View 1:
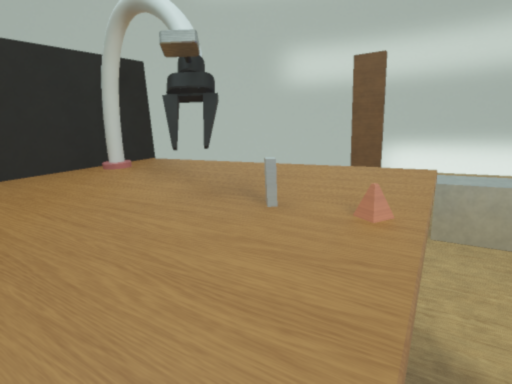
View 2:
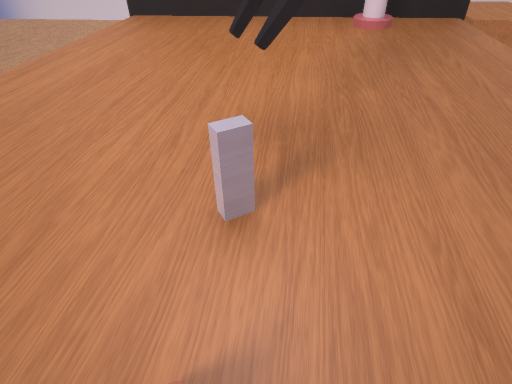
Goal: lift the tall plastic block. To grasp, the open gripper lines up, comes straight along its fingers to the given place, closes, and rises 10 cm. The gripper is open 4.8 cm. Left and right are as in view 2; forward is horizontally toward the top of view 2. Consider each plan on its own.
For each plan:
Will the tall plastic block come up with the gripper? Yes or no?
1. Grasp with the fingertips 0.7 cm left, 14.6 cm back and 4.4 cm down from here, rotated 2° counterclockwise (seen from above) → Yes
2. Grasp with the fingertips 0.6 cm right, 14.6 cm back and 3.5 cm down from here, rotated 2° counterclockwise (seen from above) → Yes
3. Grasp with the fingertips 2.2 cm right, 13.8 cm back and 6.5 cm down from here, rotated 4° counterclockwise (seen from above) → No
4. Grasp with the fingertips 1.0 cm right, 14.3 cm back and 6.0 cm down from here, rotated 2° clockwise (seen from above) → No
